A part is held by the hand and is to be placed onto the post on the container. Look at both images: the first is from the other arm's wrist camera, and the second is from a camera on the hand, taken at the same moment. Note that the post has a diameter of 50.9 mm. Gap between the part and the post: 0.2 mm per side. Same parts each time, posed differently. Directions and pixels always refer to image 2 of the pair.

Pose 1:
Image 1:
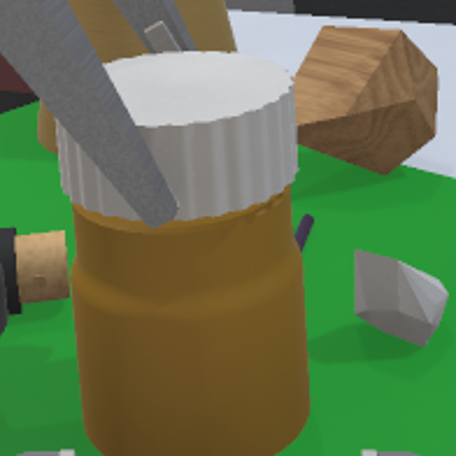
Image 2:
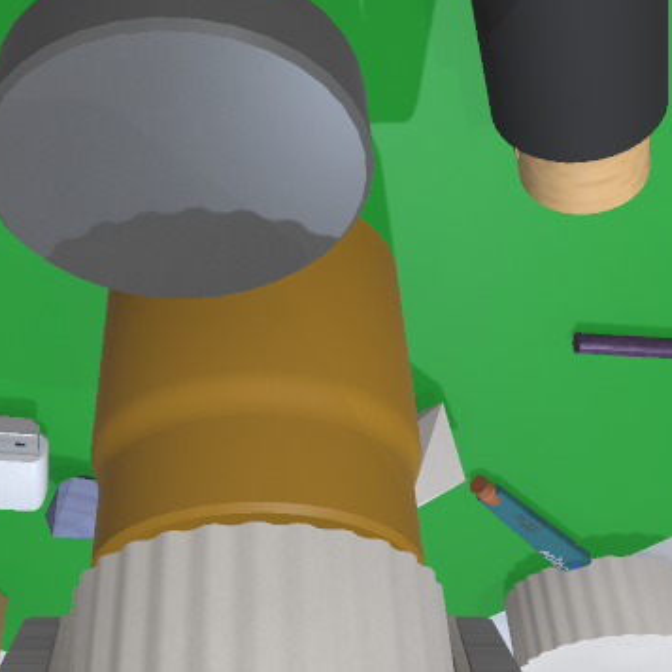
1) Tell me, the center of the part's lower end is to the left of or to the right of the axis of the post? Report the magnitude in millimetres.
0.0 mm

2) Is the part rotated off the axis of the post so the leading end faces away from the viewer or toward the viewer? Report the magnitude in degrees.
0 degrees

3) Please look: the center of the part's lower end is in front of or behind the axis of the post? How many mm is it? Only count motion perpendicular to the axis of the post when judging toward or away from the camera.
0.0 mm
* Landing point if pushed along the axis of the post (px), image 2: (257, 586)
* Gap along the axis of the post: 2.8 mm

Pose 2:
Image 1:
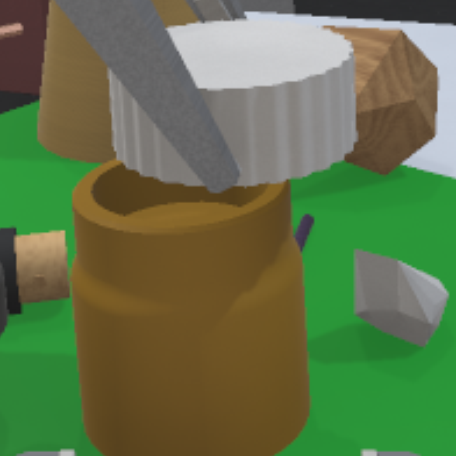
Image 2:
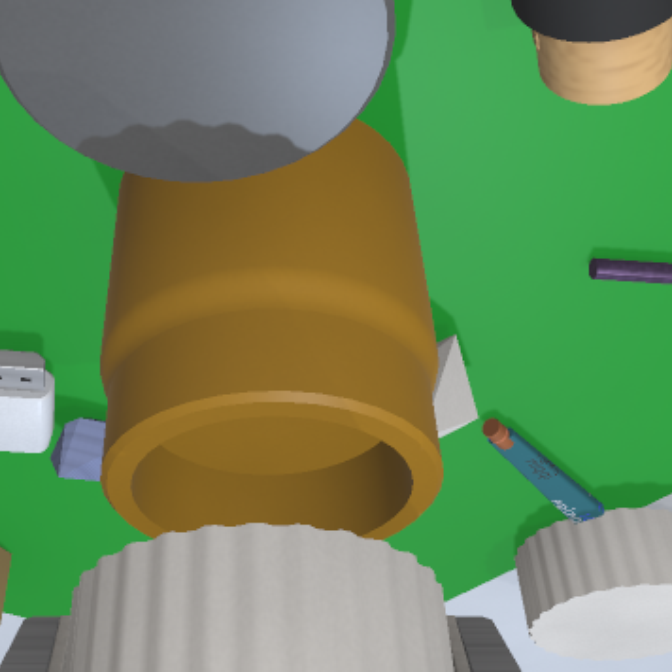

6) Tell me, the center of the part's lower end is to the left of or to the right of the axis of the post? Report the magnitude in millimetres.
Left, 2.4 mm

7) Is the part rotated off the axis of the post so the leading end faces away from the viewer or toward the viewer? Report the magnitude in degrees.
Toward, 1 degree

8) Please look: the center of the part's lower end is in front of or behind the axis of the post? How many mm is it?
Behind, 13.6 mm
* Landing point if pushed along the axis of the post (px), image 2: (256, 532)
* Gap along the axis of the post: 11.2 mm

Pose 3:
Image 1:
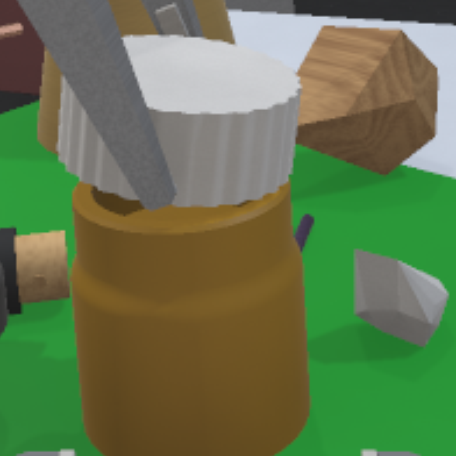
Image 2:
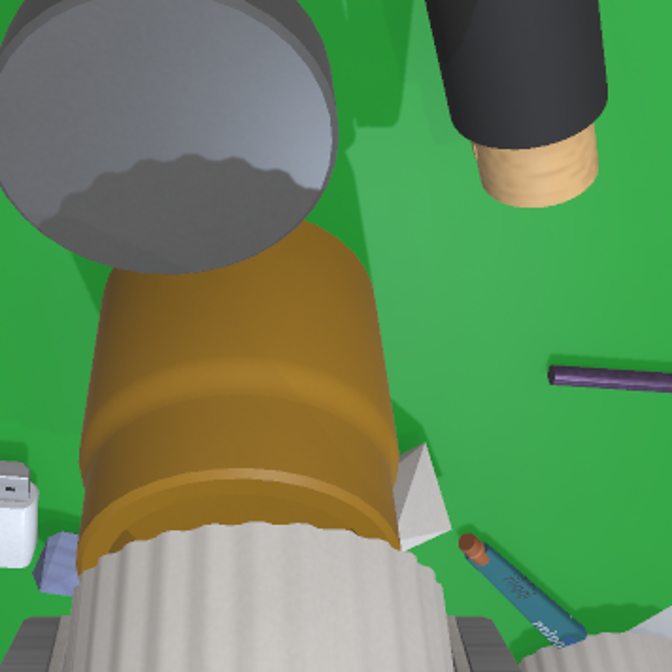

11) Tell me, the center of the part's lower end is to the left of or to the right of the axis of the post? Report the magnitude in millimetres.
Right, 2.8 mm

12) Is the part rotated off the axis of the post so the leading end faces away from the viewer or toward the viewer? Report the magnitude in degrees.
Toward, 9 degrees

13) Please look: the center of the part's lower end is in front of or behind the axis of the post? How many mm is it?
In front, 1.4 mm
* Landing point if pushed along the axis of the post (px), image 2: (257, 570)
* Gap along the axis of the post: 5.5 mm

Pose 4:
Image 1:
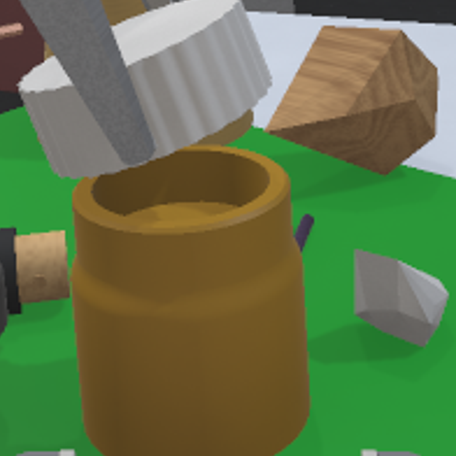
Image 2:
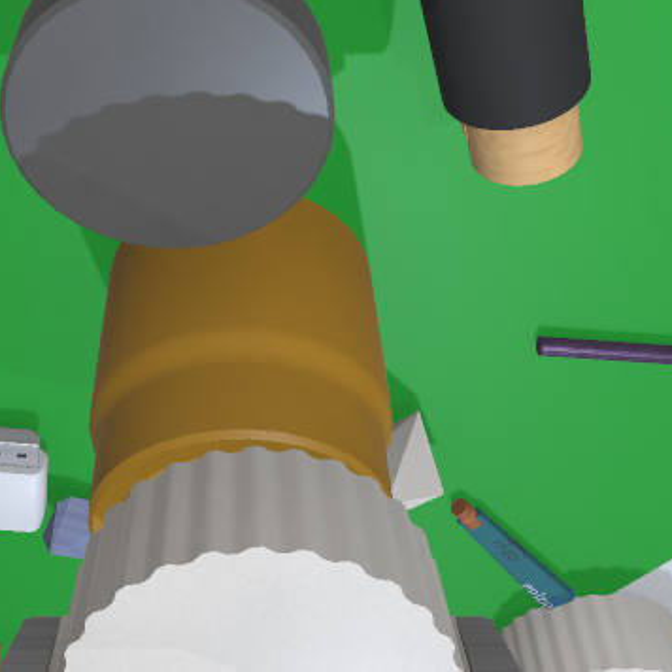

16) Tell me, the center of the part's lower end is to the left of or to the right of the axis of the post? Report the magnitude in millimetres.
Right, 2.5 mm

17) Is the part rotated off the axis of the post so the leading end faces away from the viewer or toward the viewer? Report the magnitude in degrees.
Away, 18 degrees

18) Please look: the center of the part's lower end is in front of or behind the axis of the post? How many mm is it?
In front, 3.8 mm
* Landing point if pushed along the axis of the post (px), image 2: (255, 518)
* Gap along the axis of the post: 14.0 mm

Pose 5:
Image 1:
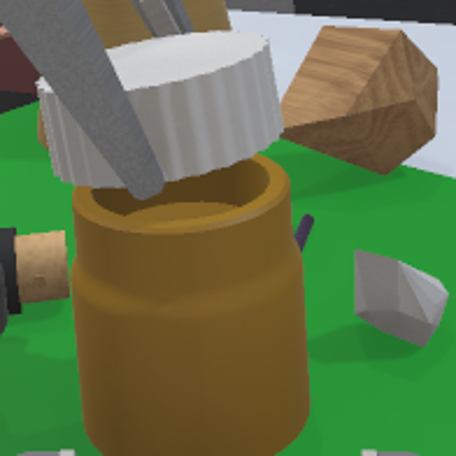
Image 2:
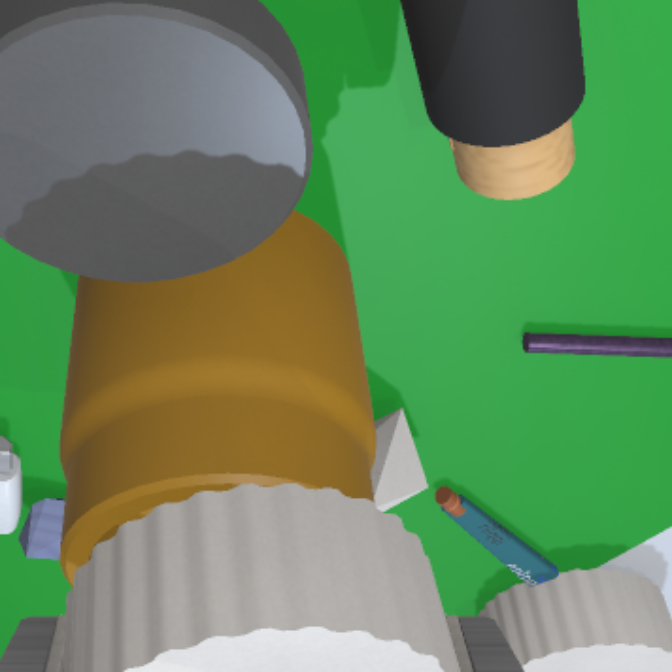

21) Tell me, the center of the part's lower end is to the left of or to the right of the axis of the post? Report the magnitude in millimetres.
Right, 4.4 mm

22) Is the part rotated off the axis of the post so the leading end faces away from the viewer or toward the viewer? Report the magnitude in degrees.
Away, 7 degrees

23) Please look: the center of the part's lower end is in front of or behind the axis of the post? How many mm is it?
In front, 3.1 mm
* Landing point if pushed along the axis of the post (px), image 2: (248, 556)
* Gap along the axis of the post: 7.3 mm

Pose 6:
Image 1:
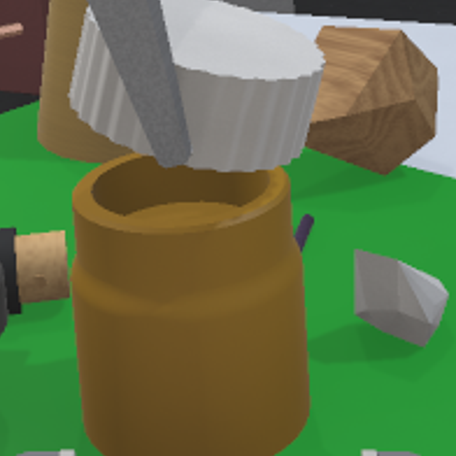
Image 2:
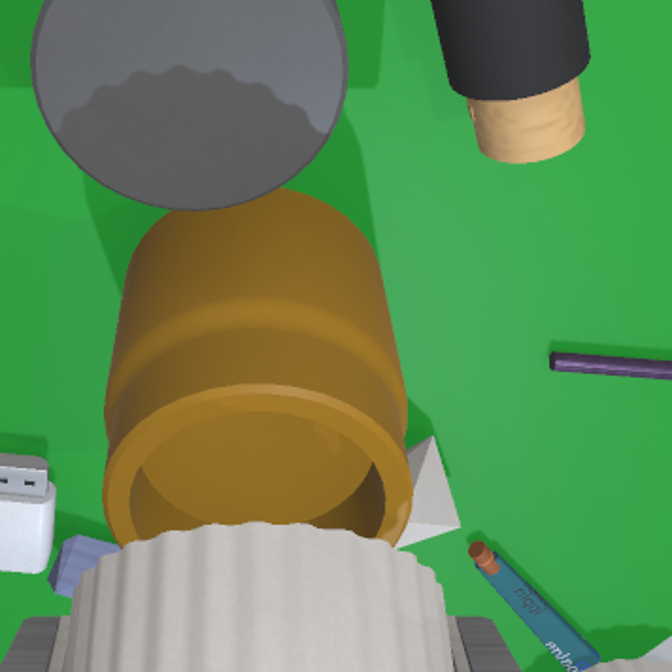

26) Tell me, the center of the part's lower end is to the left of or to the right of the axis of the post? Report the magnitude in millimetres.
Left, 0.2 mm

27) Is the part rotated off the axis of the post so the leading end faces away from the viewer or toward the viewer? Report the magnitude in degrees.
Toward, 16 degrees

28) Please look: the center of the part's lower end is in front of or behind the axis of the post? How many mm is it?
Behind, 2.7 mm
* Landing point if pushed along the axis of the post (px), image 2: (256, 519)
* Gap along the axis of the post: 16.2 mm
